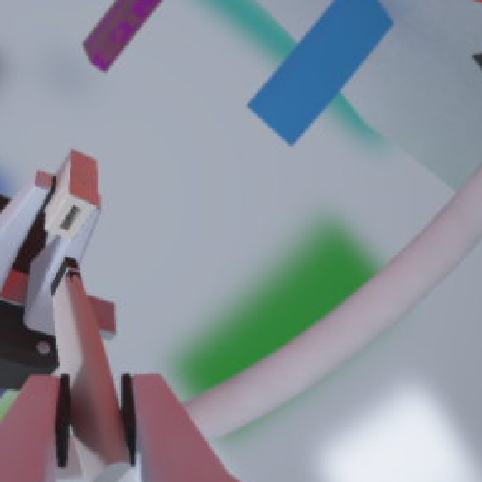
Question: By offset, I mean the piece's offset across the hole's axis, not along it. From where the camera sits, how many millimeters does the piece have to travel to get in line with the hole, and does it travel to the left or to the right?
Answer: 1.2 mm, to the right
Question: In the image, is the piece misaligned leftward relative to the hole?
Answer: Yes
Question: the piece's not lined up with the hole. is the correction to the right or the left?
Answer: to the right
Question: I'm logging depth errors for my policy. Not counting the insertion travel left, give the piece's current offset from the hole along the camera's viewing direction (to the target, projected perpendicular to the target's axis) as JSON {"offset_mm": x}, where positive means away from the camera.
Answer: {"offset_mm": -8.6}
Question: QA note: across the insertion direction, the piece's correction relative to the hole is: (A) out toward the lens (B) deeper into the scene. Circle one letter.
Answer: B
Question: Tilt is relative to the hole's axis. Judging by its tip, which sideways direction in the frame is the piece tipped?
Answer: Left
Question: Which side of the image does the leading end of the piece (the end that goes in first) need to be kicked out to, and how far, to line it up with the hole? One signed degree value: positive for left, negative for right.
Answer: -9°
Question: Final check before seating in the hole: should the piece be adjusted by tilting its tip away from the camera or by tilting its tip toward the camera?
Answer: It should be adjusted by tilting its tip 12° toward the camera.
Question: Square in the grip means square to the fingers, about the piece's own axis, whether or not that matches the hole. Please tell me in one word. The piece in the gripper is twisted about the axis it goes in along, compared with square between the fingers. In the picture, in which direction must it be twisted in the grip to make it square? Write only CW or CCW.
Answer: CCW
